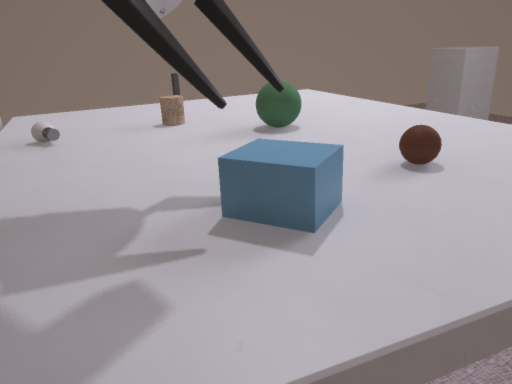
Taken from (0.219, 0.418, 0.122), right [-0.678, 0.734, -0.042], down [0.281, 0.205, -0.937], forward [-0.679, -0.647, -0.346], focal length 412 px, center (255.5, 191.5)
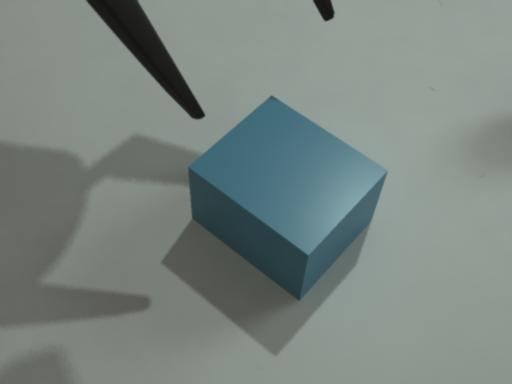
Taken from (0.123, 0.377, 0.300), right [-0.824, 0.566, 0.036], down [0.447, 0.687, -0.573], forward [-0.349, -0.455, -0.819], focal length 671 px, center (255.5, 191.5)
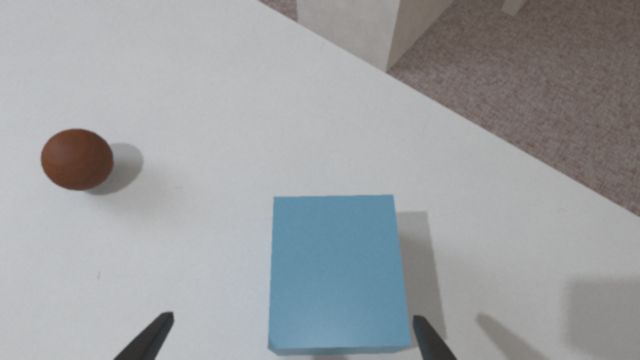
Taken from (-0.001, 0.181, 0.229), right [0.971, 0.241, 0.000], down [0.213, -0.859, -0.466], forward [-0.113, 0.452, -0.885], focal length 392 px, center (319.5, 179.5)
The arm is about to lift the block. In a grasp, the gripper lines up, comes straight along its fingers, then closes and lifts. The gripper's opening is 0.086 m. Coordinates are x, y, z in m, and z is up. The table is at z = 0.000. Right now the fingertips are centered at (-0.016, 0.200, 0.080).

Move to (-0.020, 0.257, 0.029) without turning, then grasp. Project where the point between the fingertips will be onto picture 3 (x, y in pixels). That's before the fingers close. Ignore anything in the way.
(320, 223)

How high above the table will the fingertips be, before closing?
0.029 m

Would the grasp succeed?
Yes
